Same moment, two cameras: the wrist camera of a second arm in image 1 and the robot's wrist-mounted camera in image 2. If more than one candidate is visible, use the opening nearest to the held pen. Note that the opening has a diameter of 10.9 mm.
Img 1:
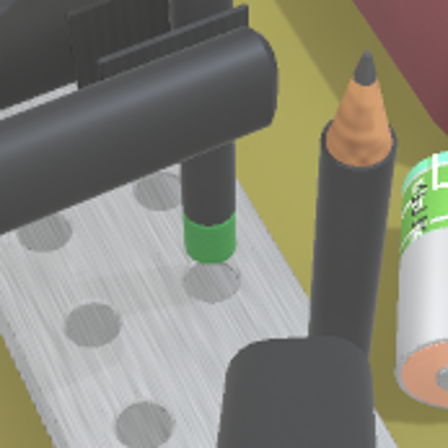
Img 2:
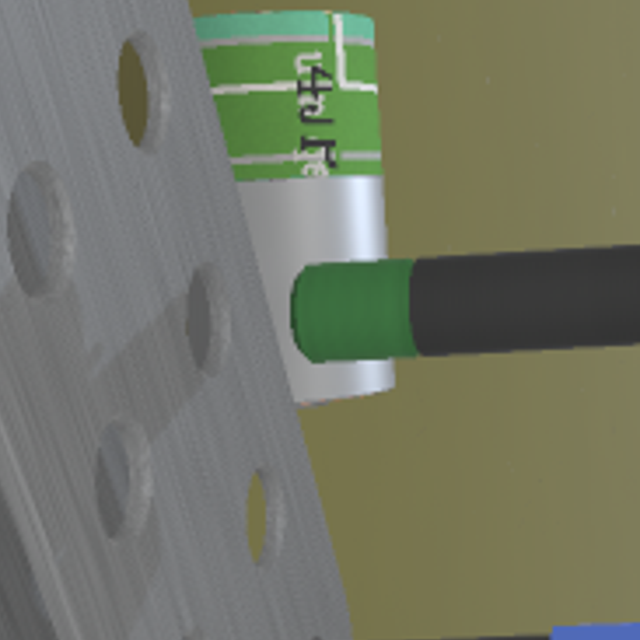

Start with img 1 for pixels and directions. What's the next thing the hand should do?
It's lined up and straight, so push it straight in.
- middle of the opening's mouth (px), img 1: (211, 278)
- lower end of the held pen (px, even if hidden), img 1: (210, 247)
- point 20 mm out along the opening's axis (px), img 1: (209, 213)
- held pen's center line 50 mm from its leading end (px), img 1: (203, 53)
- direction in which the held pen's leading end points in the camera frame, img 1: [-0.03, 0.47, 0.88]
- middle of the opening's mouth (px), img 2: (209, 319)
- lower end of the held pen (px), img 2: (303, 314)
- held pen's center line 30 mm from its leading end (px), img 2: (589, 297)
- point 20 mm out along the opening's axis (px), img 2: (399, 308)
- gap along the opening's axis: 10 mm
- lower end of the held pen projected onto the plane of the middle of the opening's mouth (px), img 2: (209, 319)
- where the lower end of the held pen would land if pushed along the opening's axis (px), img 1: (211, 278)
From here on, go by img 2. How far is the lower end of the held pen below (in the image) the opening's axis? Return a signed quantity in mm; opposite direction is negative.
0
